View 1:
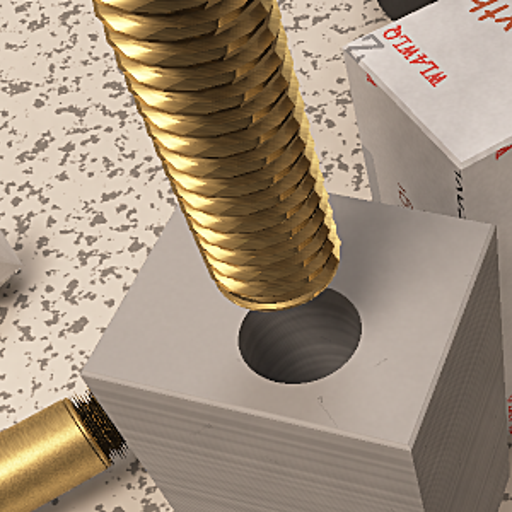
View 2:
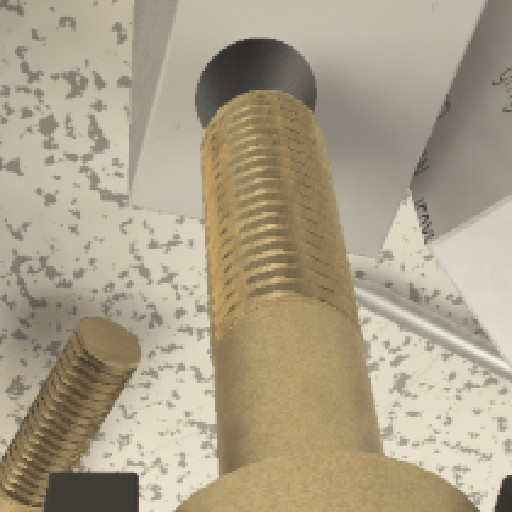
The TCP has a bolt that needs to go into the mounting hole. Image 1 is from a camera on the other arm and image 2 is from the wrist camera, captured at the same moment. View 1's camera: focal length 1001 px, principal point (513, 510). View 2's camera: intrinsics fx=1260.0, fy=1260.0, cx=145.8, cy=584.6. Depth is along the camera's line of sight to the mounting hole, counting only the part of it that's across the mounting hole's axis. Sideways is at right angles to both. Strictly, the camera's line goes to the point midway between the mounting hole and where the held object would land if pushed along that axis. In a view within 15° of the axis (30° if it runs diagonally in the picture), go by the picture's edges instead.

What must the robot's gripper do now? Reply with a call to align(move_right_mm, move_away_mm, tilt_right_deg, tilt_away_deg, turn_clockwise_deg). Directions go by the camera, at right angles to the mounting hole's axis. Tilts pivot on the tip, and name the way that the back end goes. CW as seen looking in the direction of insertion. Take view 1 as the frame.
align(-0.1, 0.0, 0, 0, 0)
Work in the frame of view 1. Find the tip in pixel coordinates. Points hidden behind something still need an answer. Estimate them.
(277, 263)
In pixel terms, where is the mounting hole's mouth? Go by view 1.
(300, 332)
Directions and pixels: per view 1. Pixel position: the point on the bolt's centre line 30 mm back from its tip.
(202, 46)
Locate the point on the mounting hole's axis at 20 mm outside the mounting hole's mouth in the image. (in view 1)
(263, 224)
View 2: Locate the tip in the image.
(261, 146)
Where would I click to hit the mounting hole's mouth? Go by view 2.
(255, 98)
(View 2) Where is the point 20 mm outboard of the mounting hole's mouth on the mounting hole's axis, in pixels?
(264, 171)
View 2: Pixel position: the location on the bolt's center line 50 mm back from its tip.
(290, 384)
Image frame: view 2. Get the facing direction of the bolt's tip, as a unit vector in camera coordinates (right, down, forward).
[0.00, -0.72, 0.69]
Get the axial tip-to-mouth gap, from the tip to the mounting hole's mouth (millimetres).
13 mm
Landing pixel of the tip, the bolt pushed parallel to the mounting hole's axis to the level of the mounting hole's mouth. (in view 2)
(255, 98)
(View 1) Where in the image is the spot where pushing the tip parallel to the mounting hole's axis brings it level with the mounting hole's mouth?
(300, 332)
